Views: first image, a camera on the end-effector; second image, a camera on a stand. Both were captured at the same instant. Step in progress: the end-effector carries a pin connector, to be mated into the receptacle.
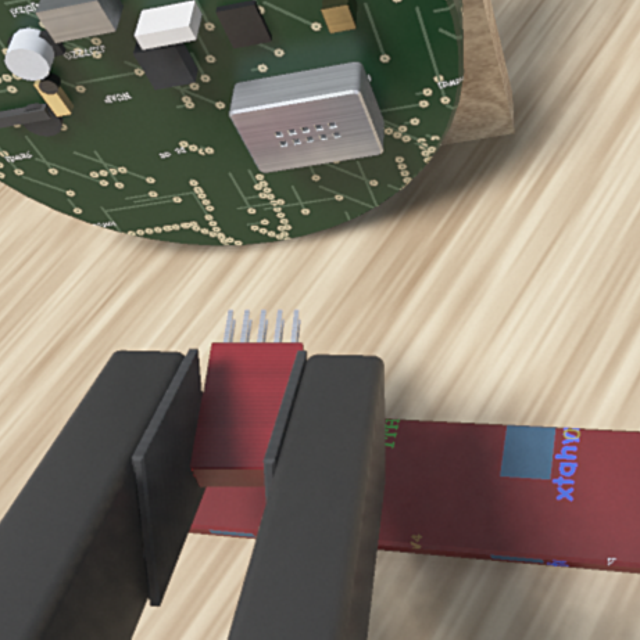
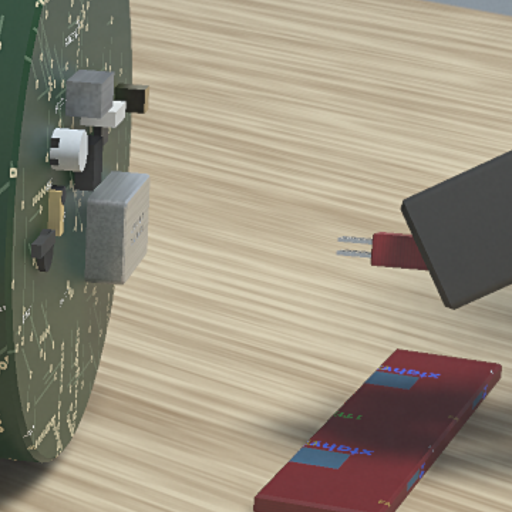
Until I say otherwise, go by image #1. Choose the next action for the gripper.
Turn the pin connector 13° anticlockwise, as seen from its tail end. Move the pin connector 3 mm to the right. Then slide it straight in.
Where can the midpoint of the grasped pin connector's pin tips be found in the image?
[265, 315]
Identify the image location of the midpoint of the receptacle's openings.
[307, 134]
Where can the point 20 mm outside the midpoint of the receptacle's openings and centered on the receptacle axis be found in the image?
[297, 219]
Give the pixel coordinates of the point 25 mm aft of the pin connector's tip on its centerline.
[245, 464]
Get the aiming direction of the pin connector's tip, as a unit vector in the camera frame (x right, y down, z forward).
[0.00, -0.77, 0.63]
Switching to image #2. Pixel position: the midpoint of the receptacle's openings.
[137, 228]
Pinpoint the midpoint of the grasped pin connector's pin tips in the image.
[339, 245]
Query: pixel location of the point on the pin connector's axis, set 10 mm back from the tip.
[392, 249]
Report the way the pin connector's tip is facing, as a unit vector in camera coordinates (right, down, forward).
[-0.98, -0.08, 0.16]
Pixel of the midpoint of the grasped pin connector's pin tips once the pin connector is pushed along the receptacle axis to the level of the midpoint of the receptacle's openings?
[134, 227]
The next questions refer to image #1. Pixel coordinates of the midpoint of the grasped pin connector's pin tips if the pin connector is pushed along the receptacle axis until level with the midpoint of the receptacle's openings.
[289, 133]
